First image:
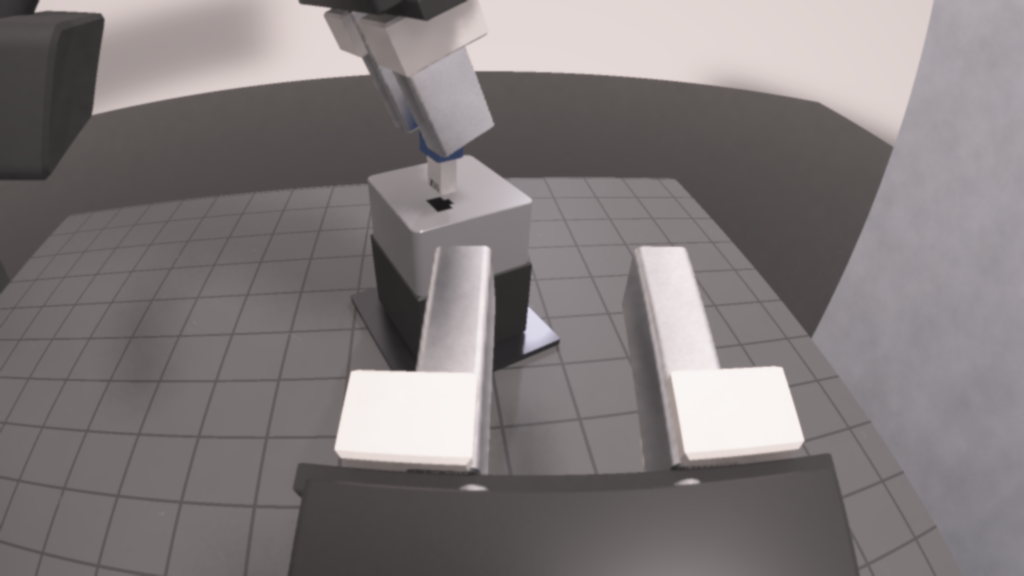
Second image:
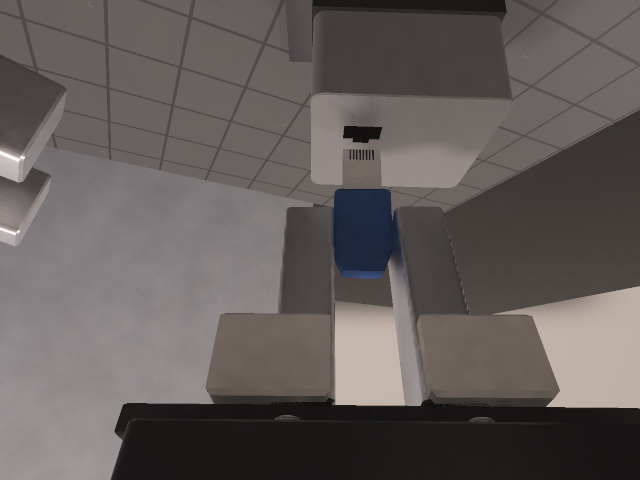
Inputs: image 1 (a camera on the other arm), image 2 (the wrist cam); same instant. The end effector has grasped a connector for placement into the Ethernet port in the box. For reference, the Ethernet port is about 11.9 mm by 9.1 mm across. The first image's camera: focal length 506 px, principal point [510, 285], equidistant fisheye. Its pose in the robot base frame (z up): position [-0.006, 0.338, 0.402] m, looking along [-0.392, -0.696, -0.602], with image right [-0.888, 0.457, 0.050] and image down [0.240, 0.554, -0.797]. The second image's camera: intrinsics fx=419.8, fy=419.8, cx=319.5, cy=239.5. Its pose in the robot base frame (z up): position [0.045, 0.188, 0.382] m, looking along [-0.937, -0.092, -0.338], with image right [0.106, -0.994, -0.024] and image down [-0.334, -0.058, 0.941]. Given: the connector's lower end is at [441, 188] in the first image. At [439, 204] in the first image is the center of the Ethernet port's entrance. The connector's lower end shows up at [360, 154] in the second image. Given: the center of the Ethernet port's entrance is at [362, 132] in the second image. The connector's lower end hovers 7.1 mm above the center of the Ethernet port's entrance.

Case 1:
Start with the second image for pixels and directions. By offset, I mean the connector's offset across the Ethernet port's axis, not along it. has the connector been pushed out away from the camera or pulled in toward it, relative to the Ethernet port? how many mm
pushed out away from the camera, 1.2 mm
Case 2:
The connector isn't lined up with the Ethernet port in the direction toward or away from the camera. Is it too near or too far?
Too far
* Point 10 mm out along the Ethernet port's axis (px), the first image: [438, 182]
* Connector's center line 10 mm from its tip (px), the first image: [441, 165]
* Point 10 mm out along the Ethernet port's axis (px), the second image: [362, 160]
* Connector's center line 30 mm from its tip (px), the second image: [362, 243]
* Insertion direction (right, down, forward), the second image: [0.02, -0.94, 0.34]
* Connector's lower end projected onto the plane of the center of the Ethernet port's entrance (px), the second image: [360, 134]
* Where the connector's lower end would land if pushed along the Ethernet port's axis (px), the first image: [442, 203]
